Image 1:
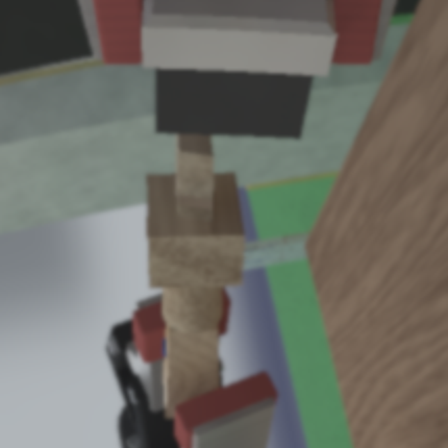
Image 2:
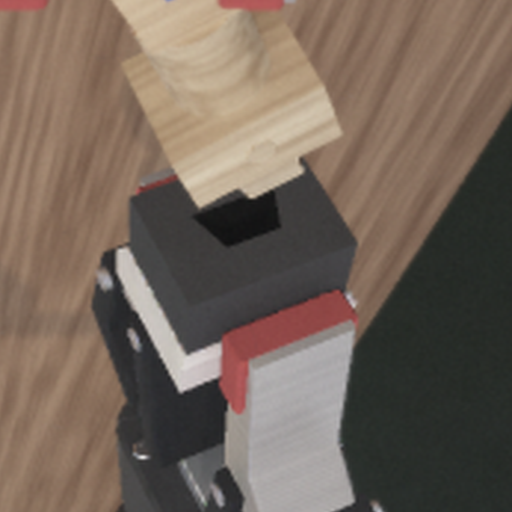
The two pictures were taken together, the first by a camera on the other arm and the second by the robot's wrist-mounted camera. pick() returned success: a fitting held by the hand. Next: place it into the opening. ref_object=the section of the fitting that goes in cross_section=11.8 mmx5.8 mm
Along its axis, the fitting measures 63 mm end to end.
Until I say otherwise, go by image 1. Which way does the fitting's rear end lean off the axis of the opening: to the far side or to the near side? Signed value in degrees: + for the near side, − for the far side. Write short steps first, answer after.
Tip at [194, 139]
50 mm back along its center line: [191, 350]
If it were straight, that would be at [188, 284]
The difference has a component of 72.4 px to the near side
At about 4.21 px/mm, that's 72.4 / 4.21 = 17.2 mm
Its rear end leans asin(17.2 / 50) = 20° that way, so its tip points to the far side
=> 20
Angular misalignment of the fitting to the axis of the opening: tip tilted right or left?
left
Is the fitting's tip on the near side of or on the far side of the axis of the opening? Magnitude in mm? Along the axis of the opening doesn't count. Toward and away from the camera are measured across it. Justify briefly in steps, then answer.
Image 1: tip at [194, 139], opening at [228, 67]
Image 2: tip at [268, 170], opening at [243, 219]
Let g be the gap along the axis, d the offset away from image 1's camera, and s the offset to the right in image 1
s ≈ -4.7 mm
In image 1 it looks 12.6 mm out along the axis: 0.69 g - 0.72 d - 0.02 s = 12.6
In image 2 it looks 6.9 mm out along the axis: 0.57 g + 0.47 d + 0.67 s = 6.9
Solving: g = 17.8 mm, d = -0.3 mm
=> near side, 0.3 mm
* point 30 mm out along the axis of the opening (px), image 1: [218, 181]
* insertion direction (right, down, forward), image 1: [0.07, -0.35, -0.93]
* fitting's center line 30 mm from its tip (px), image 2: [206, 49]
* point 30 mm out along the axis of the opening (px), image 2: [259, 87]
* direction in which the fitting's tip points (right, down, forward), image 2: [0.35, 0.23, 0.91]
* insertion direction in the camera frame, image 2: [0.03, 0.37, 0.93]
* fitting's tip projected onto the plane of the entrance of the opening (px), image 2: [257, 243]
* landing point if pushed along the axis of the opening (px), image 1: [197, 66]
